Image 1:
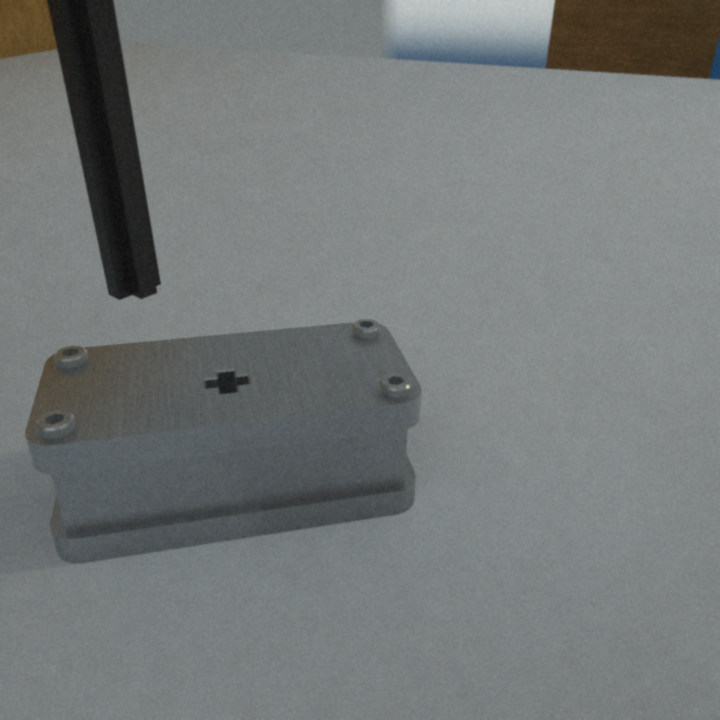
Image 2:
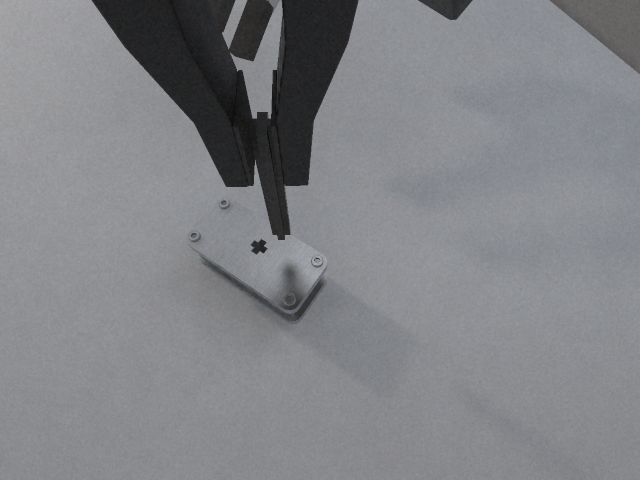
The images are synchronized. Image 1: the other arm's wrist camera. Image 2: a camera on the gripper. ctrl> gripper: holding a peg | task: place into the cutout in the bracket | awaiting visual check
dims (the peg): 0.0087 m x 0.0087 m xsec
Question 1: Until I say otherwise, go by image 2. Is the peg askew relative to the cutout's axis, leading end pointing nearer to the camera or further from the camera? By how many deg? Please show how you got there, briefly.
Leading end at (281, 231)
50 mm back along its center line: (270, 171)
If it were straight, that would be at (267, 169)
The difference has a component of 2.4 px nearer to the camera
At about 2.18 px/mm, that's 2.4 / 2.18 = 1.1 mm
Its top leans asin(1.1 / 50) = 1° that way, so its leading end points further from the camera
Final answer: Further, 1°
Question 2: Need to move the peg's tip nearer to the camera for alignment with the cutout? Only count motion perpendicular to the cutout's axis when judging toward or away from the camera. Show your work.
Image 2: leading end at (281, 231), cutout at (259, 246)
Image 1: leading end at (135, 289), cutout at (227, 381)
Let g be the gap along the axis, d the offset away from image 2's camera, and s the offset to the right in image 2
s ≈ 13.3 mm
In image 2 it looks 3.0 mm out along the axis: 0.46 g + 0.89 d - 0.06 s = 3.0
In image 1 it looks 18.1 mm out along the axis: 0.85 g - 0.31 d - 0.42 s = 18.1
Solving: g = 24.8 mm, d = -8.5 mm
Final answer: No
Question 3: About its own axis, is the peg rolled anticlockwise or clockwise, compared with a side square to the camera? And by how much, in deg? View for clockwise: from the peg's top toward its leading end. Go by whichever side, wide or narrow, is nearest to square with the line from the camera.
Clockwise, 10°
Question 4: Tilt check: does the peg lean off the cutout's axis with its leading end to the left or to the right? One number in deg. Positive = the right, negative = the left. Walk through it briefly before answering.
Leading end at (281, 231)
50 mm back along its center line: (270, 171)
If it were straight, that would be at (267, 169)
The difference has a component of 2.1 px to the right
At about 2.69 px/mm, that's 2.1 / 2.69 = 0.8 mm
Its top leans asin(0.8 / 50) = 1° that way, so its leading end points to the left
Final answer: -1
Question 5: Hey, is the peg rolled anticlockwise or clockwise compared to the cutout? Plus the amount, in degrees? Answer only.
Anticlockwise, 36°
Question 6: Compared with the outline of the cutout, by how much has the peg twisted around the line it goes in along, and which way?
Anticlockwise, 36°.
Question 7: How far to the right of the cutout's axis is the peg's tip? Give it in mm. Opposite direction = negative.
13.3
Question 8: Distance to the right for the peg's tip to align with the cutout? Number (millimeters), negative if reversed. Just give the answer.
-13.3
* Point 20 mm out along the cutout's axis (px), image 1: (219, 293)
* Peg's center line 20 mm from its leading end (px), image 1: (114, 180)
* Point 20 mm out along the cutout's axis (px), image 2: (252, 229)
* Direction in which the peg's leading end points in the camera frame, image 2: [-0.01, 0.43, 0.90]
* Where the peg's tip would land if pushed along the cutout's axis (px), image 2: (286, 252)
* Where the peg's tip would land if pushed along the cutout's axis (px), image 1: (153, 403)
